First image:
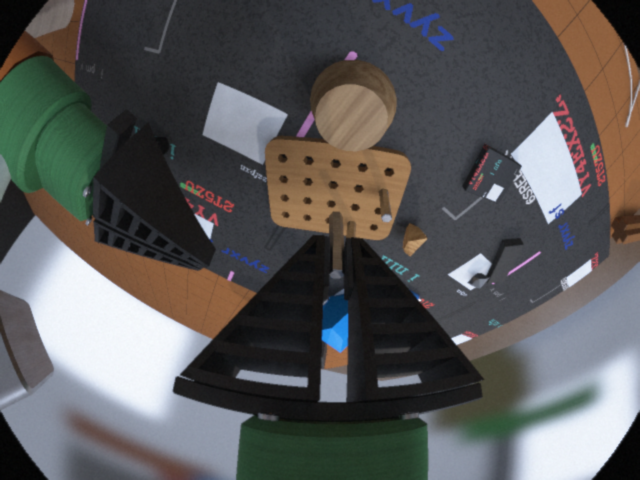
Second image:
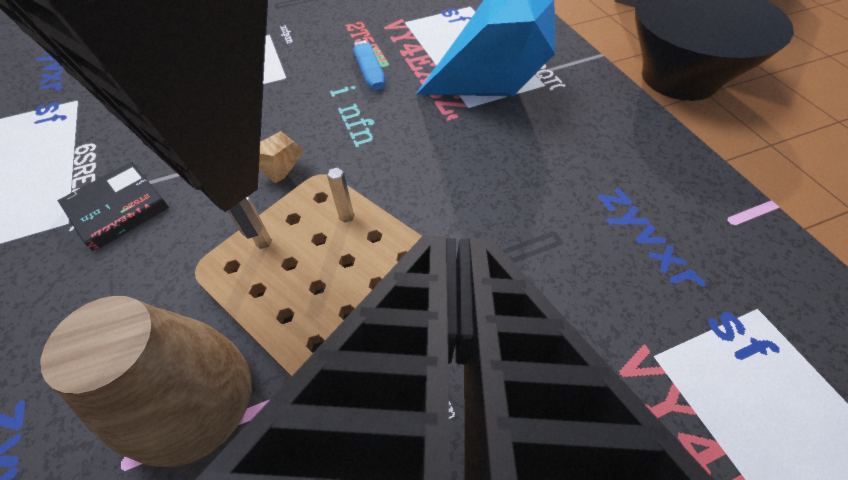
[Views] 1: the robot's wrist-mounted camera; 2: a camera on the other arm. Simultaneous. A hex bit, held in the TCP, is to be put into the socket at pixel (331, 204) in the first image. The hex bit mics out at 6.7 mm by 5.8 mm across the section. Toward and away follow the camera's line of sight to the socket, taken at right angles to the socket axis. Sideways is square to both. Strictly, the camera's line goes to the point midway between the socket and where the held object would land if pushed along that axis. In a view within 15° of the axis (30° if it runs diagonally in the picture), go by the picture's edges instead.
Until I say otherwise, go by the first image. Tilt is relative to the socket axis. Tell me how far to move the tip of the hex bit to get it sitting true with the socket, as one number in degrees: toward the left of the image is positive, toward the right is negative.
-6°
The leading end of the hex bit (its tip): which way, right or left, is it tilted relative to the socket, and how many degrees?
Left, 6°
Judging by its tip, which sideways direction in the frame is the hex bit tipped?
Left
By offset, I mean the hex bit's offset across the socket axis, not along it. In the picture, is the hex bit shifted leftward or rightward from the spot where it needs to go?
It's shifted rightward.
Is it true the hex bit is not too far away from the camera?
Yes
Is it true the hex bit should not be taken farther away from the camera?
No
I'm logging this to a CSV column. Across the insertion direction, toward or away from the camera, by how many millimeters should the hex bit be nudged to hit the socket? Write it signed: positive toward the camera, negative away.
-25.7
